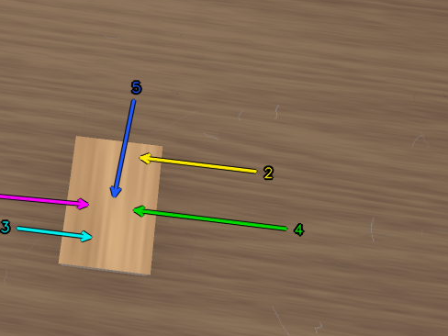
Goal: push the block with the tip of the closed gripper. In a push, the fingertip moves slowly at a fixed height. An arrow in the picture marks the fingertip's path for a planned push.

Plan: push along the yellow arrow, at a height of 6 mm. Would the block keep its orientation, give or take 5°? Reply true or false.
false
